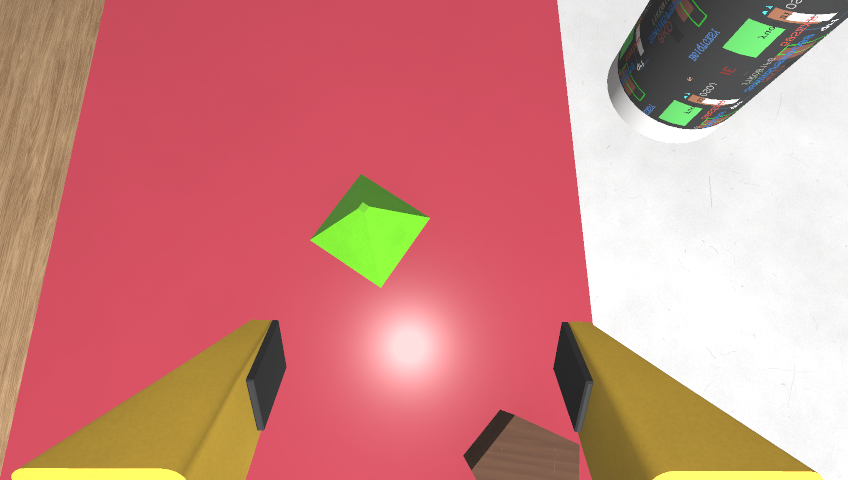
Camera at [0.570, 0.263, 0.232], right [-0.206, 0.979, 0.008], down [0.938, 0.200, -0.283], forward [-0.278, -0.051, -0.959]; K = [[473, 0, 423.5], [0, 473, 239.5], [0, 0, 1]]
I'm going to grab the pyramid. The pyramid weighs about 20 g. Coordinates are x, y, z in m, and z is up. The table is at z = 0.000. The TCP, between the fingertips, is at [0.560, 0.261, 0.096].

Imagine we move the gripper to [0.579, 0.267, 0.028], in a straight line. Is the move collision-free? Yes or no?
No

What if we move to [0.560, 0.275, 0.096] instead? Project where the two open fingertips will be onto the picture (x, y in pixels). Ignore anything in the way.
[331, 354] and [606, 355]

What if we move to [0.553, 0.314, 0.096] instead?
[472, 355] and [746, 357]

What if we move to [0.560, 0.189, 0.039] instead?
[150, 316] and [341, 317]
